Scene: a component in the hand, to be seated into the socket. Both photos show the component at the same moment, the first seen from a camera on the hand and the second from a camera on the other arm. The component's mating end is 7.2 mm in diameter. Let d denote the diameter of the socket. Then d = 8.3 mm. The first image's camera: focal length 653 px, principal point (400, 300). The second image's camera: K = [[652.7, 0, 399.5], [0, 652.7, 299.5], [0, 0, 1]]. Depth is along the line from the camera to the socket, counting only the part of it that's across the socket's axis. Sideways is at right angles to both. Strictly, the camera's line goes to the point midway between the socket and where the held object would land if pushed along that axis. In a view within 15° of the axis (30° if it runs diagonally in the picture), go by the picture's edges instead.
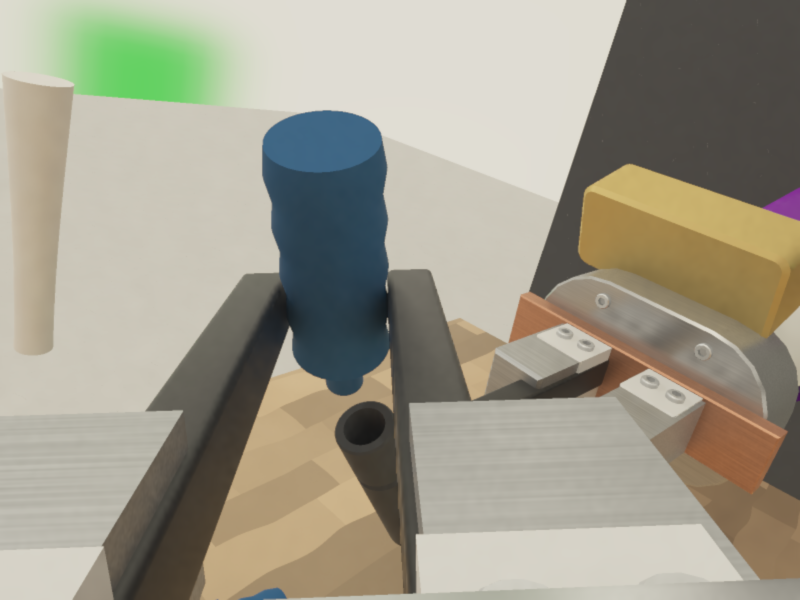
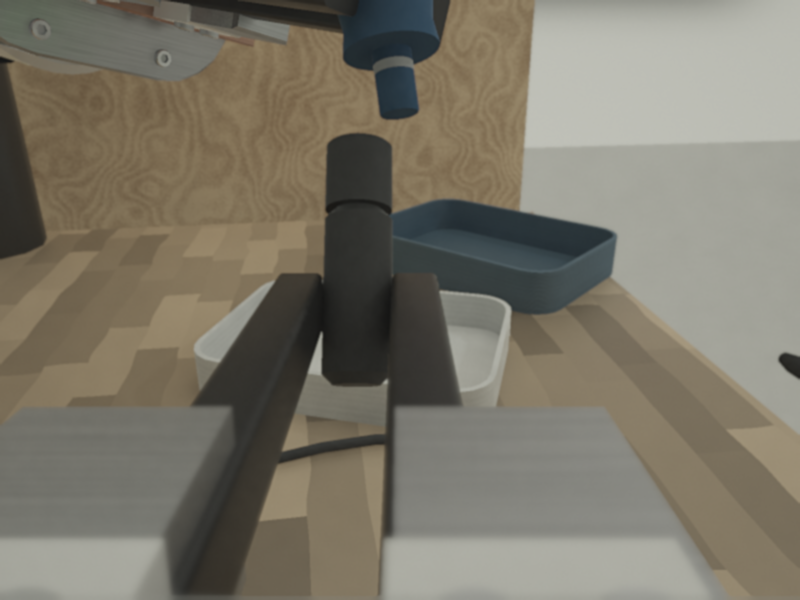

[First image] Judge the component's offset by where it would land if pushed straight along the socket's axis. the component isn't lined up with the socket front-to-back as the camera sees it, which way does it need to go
forward, toward the camera
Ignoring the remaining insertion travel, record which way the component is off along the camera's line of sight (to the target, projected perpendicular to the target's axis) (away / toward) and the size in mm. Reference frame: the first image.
Away, 8 mm
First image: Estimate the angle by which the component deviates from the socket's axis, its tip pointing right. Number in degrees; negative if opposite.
-13
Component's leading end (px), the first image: (344, 381)
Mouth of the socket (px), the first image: (364, 426)
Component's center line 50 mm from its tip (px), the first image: (324, 155)
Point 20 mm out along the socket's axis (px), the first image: (332, 361)
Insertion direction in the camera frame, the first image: [0.23, 0.68, 0.70]
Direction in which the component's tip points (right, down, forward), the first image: [0.00, 0.72, 0.70]
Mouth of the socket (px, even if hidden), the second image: (359, 146)
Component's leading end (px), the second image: (399, 114)
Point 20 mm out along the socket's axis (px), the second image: (360, 47)
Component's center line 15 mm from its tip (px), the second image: (388, 31)
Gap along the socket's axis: 5 mm
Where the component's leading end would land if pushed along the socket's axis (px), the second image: (399, 139)
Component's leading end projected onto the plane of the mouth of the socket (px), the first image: (352, 396)
